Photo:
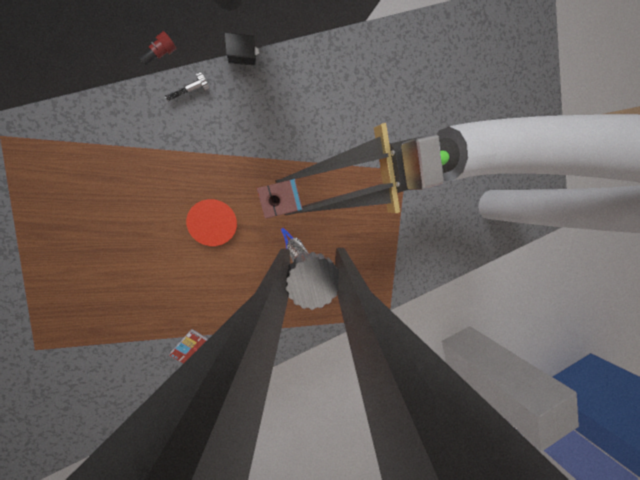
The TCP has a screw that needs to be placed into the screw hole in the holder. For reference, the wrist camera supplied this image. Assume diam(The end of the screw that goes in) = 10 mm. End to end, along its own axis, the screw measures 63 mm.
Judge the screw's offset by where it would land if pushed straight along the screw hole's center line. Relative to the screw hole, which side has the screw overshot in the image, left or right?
Right

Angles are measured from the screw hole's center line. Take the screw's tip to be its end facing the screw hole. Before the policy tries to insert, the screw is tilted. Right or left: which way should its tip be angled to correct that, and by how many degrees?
Right, 6.1 degrees

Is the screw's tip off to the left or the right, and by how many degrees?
The left, 6.1°

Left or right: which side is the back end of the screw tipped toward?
Right

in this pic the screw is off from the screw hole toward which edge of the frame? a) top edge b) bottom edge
b

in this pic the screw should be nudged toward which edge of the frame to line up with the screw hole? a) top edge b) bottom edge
a

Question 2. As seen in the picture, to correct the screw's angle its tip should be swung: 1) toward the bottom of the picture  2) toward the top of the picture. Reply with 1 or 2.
1

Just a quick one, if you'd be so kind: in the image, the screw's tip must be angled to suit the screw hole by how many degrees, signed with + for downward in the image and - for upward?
+2.0°

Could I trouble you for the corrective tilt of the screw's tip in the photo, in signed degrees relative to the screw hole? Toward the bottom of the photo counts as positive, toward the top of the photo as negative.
+2.0°
